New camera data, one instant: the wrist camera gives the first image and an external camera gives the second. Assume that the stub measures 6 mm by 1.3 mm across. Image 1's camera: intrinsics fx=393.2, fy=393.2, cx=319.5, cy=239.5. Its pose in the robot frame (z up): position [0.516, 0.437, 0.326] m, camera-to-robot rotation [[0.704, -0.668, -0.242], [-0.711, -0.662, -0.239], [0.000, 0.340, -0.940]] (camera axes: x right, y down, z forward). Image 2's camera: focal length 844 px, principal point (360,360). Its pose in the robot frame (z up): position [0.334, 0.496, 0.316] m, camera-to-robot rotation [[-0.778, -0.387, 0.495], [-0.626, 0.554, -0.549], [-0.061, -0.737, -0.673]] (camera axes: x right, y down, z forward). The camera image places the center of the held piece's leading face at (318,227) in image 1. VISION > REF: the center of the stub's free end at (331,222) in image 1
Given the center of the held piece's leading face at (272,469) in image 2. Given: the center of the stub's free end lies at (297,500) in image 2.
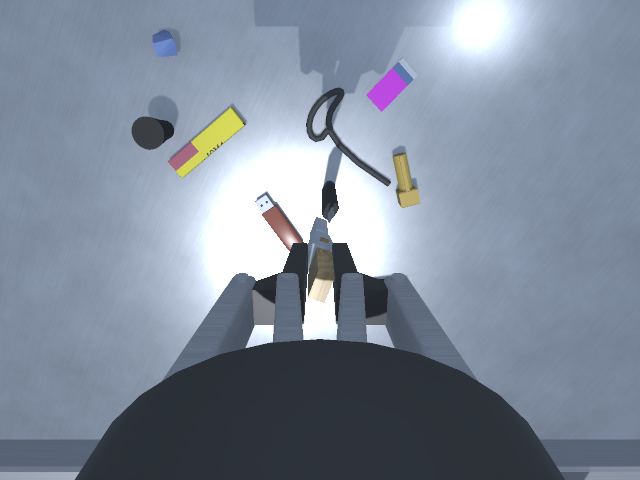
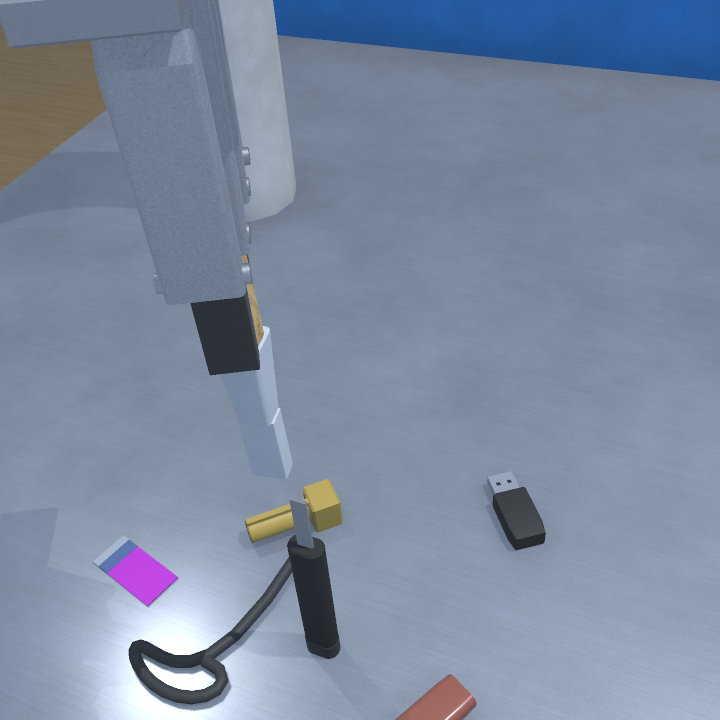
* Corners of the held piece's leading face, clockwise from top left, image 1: (315,216), (327,220), (320,238), (309,234)
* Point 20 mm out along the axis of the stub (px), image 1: (332,232)
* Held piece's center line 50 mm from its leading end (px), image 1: (319,259)
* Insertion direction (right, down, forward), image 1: [0.00, -0.34, 0.94]
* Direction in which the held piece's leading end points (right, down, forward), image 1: [-0.02, -0.31, 0.95]
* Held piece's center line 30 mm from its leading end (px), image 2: (255,398)
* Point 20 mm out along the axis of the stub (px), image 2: (290,460)
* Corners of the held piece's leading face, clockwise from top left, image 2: (259,459), (293,463), (287,480), (252,475)
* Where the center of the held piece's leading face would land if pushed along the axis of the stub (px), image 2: (283,522)
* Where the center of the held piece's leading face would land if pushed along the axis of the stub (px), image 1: (318,214)
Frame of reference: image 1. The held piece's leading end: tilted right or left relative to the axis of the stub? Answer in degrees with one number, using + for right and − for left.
-1
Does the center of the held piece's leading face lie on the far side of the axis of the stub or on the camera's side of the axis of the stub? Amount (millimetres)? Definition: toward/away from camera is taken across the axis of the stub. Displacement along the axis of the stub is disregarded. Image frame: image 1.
Camera's side, 5.4 mm
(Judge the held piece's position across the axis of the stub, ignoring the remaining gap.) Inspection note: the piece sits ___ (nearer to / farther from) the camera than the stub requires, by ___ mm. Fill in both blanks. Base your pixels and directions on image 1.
Nearer to, 5.4 mm
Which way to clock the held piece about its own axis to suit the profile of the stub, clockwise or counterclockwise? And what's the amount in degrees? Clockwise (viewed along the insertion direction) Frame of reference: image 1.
Clockwise, 9 degrees
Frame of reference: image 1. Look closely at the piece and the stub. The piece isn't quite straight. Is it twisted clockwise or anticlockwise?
anticlockwise
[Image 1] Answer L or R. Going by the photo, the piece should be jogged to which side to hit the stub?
R
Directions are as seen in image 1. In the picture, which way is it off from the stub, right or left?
left
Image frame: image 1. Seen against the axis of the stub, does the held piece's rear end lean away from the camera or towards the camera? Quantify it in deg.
Towards, 2 degrees
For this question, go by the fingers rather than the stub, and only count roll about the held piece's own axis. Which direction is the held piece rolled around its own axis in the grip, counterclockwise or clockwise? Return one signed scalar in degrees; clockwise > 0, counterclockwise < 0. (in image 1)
20
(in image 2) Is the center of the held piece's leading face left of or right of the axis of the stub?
Left
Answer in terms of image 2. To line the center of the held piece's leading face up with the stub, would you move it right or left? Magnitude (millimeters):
Right, 5.9 mm
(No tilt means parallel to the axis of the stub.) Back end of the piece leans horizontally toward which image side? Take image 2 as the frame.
Left
